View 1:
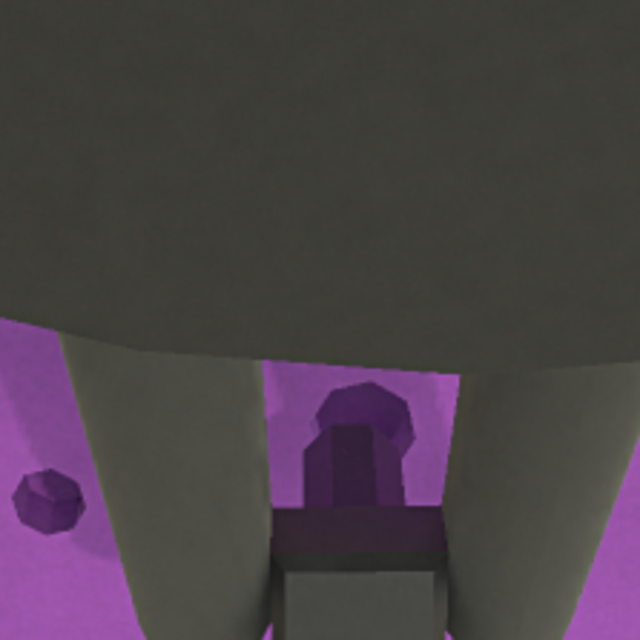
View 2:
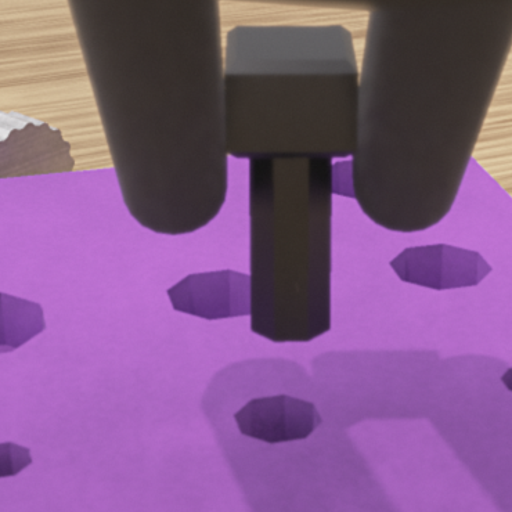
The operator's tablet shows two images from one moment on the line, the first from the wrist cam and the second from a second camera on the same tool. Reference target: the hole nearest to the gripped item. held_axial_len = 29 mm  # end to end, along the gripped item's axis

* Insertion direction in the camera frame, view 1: [-0.05, -0.45, 0.89]
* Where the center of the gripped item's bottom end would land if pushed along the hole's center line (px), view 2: (290, 426)
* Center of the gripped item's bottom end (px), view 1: (351, 468)
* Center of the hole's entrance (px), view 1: (363, 430)
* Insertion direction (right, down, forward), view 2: [-0.01, 0.92, 0.40]
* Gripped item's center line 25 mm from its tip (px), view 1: (358, 610)
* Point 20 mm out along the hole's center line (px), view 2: (277, 243)
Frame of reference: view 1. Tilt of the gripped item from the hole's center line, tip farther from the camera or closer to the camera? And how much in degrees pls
0°
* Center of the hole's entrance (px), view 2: (278, 418)
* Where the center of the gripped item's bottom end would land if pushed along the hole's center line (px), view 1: (348, 413)
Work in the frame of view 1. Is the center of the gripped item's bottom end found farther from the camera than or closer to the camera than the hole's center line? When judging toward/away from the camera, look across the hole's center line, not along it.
Closer
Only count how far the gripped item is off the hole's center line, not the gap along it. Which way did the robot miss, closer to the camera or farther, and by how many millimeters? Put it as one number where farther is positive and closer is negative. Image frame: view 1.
-1.7 mm
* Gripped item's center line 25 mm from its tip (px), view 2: (290, 84)
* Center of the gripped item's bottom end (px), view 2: (290, 322)
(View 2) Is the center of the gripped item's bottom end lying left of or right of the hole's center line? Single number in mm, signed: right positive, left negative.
1.3
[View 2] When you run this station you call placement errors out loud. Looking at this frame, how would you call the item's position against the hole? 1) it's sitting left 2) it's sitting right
2
